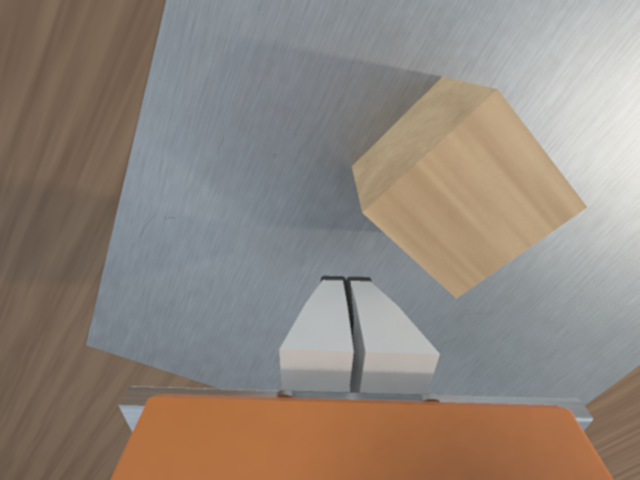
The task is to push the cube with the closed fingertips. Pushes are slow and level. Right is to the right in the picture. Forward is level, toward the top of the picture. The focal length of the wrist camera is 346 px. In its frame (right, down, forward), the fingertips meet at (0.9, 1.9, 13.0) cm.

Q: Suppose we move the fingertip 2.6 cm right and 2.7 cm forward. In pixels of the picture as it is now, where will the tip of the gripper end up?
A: (424, 226)

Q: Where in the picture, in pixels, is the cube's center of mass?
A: (449, 183)

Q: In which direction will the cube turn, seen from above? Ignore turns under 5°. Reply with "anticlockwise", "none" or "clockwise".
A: none

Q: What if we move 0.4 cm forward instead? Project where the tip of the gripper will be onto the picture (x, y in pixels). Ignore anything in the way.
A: (345, 283)
